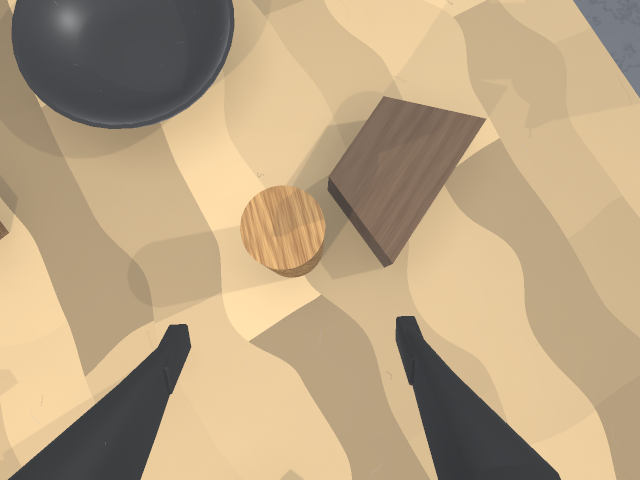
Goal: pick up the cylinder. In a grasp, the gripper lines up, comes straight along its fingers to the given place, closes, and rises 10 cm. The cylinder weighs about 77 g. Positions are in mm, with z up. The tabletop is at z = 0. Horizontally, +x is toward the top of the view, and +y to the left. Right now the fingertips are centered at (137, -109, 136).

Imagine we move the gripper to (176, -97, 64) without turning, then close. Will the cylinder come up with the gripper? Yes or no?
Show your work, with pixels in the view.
Open fingertips: (209, 253) and (351, 248)
Their height above the table: 64 mm
Way in: clear.
The fingers overlap it by 23 mm from their tips.
Width at the pads: 41 mm
Once gripped, the pads press on it about 15° from head-on.
Weight: about 77 g
Center of mass: (288, 238)
The pads can hold that.
Answer: Yes

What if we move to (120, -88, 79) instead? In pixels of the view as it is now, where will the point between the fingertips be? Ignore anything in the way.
(257, 357)

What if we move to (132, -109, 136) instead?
(292, 344)
